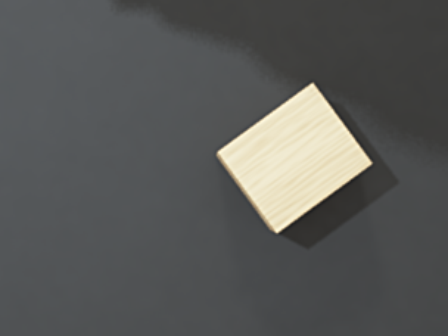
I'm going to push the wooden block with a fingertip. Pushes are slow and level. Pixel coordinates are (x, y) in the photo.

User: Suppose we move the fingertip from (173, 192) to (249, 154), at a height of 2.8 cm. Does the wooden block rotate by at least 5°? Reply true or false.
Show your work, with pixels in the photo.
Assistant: In the photo, it goes mostly right.
The center of mass is at (290, 159).
The push's line passes above the center of mass.
Pushing right, above the center of mass, turns it clockwise.
Answer: true
